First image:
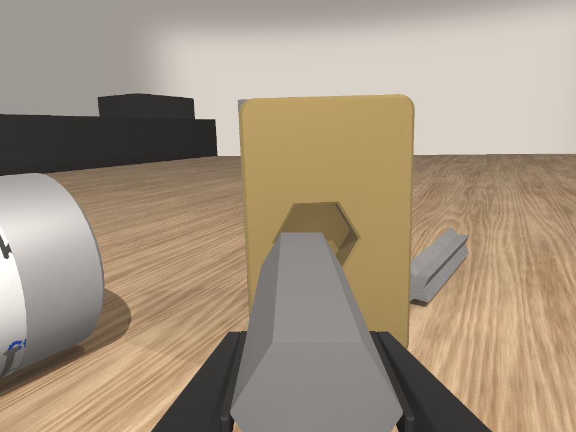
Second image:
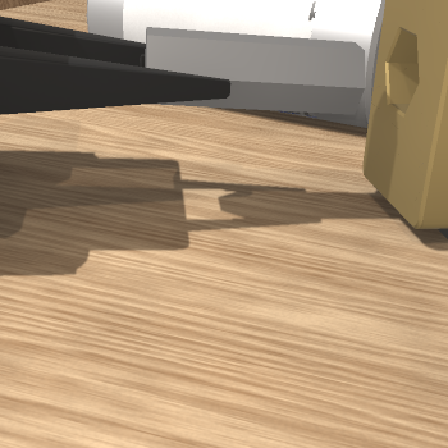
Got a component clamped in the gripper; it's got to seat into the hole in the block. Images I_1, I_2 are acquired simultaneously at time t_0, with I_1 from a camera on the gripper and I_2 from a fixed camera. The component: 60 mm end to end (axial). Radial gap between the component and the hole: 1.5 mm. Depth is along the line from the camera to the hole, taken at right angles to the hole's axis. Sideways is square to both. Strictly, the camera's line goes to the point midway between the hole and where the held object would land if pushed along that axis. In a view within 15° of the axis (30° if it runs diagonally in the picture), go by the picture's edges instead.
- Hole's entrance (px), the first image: (317, 241)
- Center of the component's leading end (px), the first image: (301, 266)
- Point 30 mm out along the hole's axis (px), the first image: (334, 275)
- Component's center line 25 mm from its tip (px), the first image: (305, 302)
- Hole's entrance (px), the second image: (401, 71)
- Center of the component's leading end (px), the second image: (354, 78)
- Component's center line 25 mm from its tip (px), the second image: (271, 73)
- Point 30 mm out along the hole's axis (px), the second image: (301, 68)
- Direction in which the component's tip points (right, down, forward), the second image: [0.98, 0.00, 0.21]
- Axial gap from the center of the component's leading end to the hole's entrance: 11.7 mm
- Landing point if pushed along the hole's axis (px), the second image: (392, 79)
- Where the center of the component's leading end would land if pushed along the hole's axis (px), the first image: (297, 253)
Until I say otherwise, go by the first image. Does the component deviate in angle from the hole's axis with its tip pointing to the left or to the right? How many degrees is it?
3° right
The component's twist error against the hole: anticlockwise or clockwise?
The twist error is clockwise.
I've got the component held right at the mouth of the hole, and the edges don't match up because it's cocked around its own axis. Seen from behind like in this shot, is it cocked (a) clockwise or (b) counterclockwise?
a
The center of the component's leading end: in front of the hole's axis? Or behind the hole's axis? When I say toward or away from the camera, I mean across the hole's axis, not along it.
Behind
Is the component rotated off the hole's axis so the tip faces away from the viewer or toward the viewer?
Away
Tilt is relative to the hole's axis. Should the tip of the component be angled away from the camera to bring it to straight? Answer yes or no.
no
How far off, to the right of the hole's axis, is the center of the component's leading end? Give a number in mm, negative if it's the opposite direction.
-6.6
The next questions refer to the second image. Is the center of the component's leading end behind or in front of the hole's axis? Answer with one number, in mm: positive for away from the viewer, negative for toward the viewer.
6.3
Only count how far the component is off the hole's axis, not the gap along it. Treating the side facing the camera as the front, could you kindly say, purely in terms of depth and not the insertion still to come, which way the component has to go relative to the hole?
Toward the front
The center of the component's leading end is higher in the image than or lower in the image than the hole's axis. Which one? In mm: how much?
2.2 mm lower
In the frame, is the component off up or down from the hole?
down
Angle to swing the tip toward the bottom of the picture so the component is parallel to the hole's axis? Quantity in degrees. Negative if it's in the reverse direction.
-2
